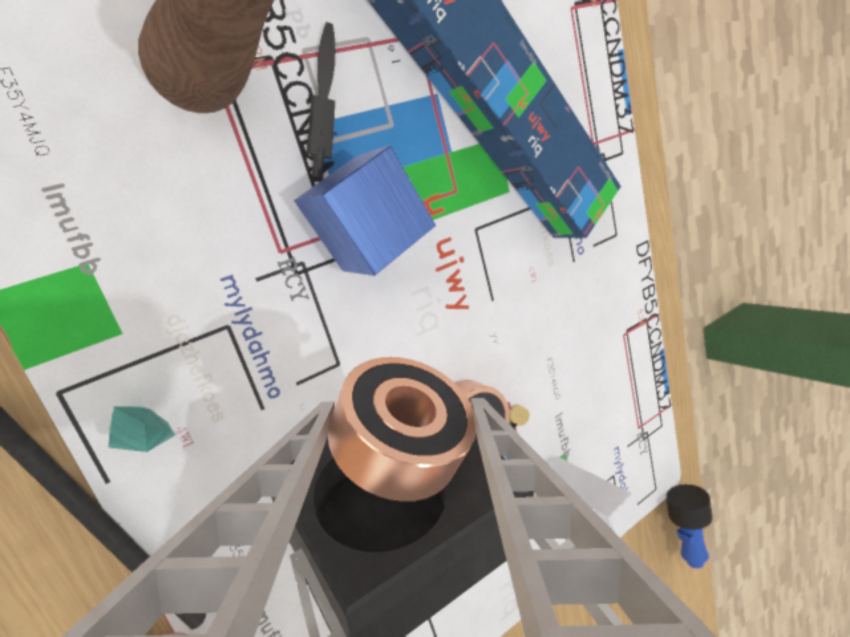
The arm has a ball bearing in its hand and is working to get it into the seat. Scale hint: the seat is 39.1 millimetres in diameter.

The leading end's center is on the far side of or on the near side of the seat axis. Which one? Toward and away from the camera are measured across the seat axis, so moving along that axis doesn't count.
Far side
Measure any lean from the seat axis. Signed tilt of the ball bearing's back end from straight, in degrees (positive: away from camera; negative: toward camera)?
-3°
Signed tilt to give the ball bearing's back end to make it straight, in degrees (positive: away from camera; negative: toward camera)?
+3°
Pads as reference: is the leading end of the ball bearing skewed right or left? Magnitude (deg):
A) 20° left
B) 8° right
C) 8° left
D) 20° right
A
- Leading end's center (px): (394, 441)
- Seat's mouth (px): (380, 489)
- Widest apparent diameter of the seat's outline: 135 px
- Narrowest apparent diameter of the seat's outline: 113 px
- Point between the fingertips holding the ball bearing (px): (403, 406)
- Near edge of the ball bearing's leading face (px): (399, 500)
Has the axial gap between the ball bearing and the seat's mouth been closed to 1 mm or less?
No
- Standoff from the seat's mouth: 13 mm
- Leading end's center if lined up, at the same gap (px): (377, 461)
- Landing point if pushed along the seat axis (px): (396, 468)
